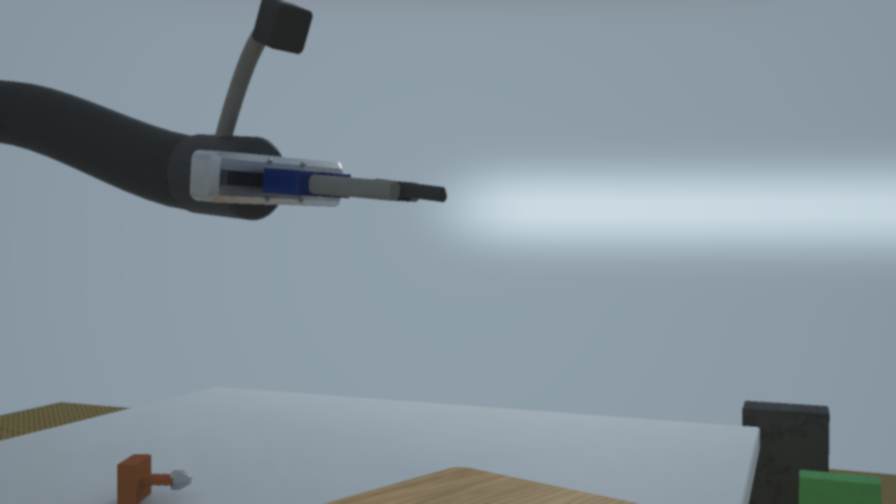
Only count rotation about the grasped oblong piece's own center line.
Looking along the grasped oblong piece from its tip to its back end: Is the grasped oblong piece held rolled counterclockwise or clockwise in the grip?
Counterclockwise
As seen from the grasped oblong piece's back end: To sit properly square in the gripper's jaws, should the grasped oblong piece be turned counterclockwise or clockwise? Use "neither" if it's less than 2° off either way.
Counterclockwise
